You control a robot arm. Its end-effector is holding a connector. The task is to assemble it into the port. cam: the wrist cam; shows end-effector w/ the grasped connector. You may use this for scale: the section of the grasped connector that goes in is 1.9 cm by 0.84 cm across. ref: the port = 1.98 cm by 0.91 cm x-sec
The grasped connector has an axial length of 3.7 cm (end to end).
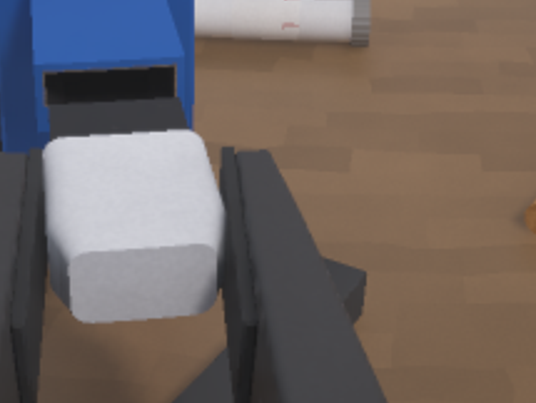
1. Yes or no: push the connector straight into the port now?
Yes. It's lined up and straight, so push it straight in.
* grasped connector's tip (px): (114, 124)
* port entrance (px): (110, 95)
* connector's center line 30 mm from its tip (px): (136, 247)
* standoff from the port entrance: 8.7 mm
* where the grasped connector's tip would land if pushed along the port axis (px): (109, 96)
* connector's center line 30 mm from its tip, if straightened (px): (137, 248)
